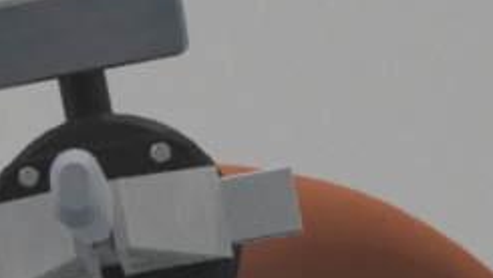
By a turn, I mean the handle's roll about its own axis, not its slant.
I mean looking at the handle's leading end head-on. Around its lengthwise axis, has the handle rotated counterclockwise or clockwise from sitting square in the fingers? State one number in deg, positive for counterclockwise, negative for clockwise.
-7.4
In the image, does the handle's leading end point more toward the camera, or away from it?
Toward
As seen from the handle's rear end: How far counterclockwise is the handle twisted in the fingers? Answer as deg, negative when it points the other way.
7.4
